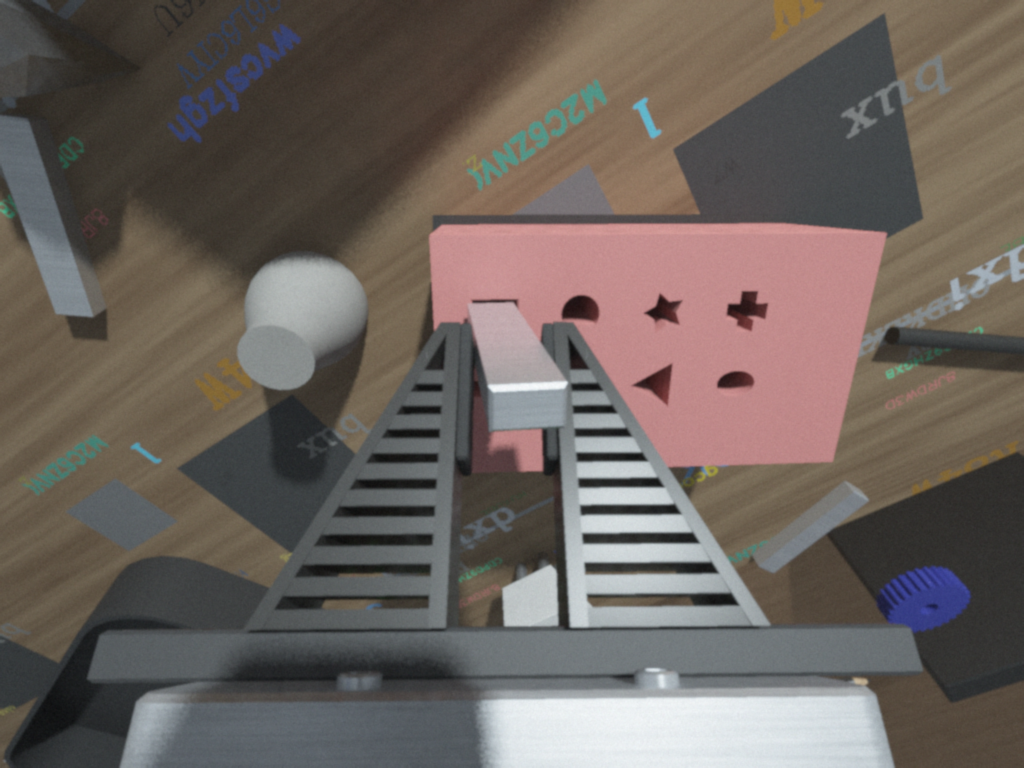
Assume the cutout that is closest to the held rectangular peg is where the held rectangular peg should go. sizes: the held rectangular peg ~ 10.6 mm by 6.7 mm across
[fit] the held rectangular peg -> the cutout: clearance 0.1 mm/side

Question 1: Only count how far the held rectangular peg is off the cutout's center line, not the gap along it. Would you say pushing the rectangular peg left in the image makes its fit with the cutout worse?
Yes

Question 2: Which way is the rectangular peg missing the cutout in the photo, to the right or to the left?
It's missing it to the left.

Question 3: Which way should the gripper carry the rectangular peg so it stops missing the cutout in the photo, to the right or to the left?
It should carry it to the right.

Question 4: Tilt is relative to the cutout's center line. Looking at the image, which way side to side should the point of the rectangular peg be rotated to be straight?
Right

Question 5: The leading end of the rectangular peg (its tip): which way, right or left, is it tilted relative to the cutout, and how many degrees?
Left, 4.1°
